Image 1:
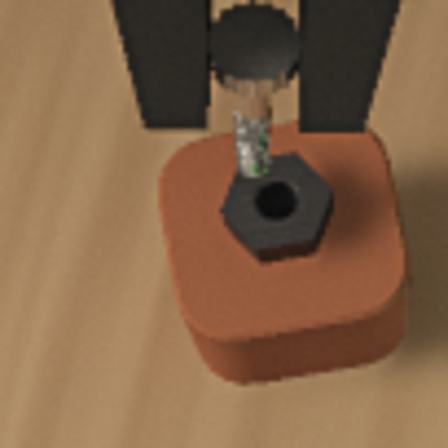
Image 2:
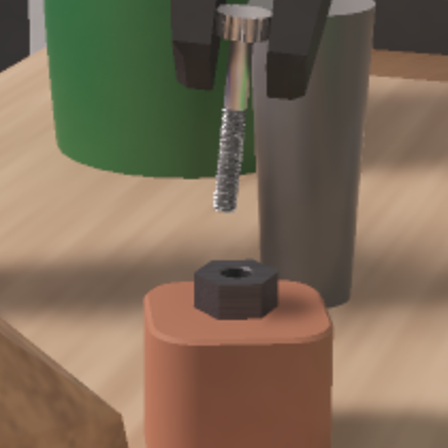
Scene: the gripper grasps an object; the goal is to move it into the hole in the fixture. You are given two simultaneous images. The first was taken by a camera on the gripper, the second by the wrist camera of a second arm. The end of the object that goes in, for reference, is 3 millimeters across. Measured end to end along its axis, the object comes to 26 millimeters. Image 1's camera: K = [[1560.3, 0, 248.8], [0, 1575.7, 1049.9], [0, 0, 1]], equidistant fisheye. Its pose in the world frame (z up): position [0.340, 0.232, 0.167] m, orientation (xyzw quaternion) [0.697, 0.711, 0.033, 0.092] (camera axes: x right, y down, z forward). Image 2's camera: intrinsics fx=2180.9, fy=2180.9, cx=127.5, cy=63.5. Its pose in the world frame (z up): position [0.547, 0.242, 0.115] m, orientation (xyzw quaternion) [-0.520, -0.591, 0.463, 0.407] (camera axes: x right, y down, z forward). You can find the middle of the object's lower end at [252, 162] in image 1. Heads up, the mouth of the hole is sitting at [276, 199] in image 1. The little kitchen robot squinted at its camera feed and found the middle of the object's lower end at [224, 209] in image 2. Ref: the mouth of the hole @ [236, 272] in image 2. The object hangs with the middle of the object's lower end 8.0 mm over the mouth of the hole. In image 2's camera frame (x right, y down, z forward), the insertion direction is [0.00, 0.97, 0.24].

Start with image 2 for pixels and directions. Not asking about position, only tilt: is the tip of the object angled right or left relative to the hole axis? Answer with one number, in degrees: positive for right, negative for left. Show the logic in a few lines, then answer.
Tip at [224, 209]
20 mm back along its center line: [240, 56]
If it were straight, that would be at [226, 55]
The difference has a component of 13.7 px right
At about 8.08 px/mm, that's 13.7 / 8.08 = 1.7 mm
Its upper end leans asin(1.7 / 20) = 5° that way, so its tip points left
=> -5
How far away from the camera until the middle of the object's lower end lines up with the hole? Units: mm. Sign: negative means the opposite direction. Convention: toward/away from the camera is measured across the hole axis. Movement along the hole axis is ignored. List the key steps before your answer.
Image 2: tip at [224, 209], hole at [236, 272]
Image 1: tip at [252, 162], hole at [276, 199]
Let g be the gap along the axis, d the offset away from image 2's camera, and s the offset to the right in image 2
s ≈ -1.5 mm
In image 2 it looks 7.8 mm out along the axis: 0.94 g + 0.33 d = 7.8
In image 1 it looks 3.8 mm out along the axis: 0.36 g + 0.93 d - 0.1 s = 3.8
Solving: g = 8.0 mm, d = 0.8 mm
=> -0.8
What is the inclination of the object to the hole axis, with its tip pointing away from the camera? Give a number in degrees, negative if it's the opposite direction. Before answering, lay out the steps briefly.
If it were straight, the object would be seen about 72° from end-on
It's seen about 72° from end-on
Its upper end leans 72 - 72 = 0°
=> 0
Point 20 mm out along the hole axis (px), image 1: [260, 117]
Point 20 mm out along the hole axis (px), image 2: [238, 119]
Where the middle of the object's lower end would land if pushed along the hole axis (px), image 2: [224, 269]
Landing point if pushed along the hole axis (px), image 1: [259, 193]
